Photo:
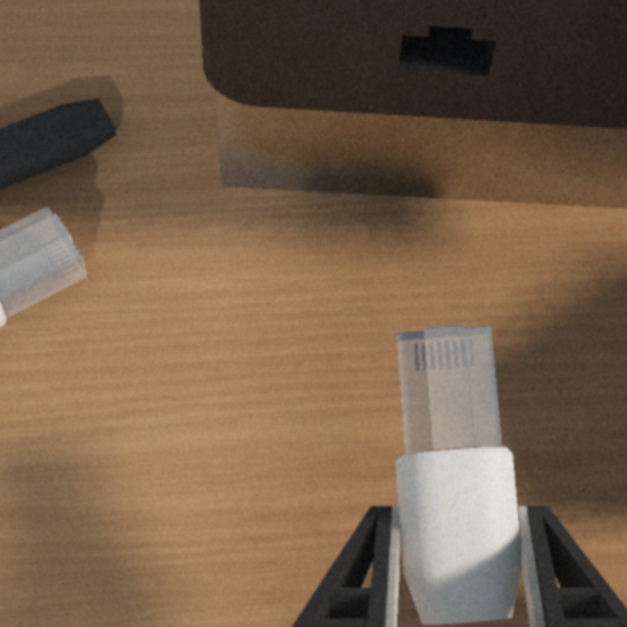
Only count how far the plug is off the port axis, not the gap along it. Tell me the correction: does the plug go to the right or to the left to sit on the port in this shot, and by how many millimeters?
To the right, 0.8 millimeters
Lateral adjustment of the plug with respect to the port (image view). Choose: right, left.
Right
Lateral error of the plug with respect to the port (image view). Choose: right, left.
Left
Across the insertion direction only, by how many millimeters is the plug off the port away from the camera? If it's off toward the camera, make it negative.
+8.5 mm
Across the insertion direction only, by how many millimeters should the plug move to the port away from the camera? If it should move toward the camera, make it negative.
-8.5 mm
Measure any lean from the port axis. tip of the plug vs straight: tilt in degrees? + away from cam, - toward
-19°
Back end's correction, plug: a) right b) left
b
